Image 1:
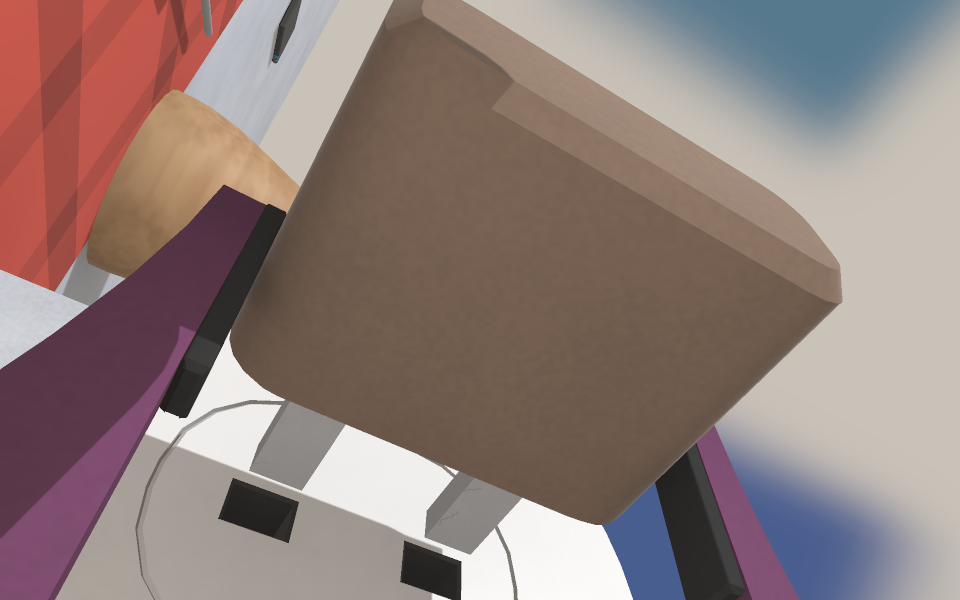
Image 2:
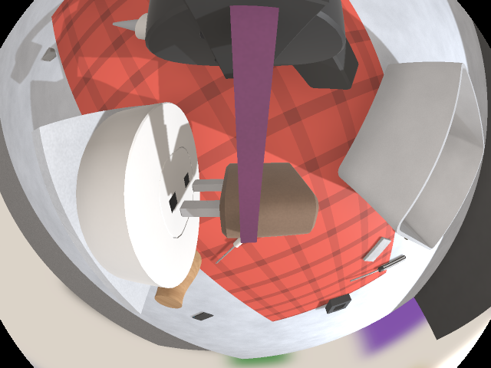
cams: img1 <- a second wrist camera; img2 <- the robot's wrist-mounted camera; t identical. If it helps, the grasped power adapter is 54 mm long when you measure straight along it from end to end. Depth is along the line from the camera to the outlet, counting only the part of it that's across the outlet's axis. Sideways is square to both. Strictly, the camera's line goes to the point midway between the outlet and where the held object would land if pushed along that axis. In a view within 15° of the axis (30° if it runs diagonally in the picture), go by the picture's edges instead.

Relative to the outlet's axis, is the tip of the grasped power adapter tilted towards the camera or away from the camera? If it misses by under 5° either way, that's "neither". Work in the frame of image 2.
neither

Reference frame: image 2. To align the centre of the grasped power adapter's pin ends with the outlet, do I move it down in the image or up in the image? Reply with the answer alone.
up

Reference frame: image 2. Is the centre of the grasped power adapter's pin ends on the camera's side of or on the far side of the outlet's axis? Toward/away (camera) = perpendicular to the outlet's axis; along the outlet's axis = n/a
far side

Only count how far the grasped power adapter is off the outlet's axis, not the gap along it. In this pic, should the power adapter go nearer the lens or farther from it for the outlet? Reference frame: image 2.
Nearer

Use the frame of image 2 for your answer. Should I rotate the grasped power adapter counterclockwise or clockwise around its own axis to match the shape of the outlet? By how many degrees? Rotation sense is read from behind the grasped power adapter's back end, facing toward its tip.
counterclockwise, 1°

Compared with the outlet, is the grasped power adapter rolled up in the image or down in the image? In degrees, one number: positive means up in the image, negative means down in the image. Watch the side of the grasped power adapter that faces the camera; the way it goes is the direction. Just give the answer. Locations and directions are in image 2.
1
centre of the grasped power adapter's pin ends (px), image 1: (365, 503)
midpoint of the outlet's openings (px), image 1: (349, 541)
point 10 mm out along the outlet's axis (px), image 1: (387, 490)
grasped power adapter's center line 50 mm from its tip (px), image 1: (616, 165)
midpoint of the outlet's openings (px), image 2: (180, 189)
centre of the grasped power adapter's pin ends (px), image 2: (188, 195)
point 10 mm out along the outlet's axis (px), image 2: (201, 189)
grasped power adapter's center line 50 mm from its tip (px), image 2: (293, 193)
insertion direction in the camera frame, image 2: [-1.00, 0.02, -0.03]
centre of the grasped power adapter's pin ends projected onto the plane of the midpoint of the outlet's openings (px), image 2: (181, 195)
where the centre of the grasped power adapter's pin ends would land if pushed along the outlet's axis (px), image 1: (353, 519)

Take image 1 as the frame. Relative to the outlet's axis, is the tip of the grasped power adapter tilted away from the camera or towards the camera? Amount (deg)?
0°
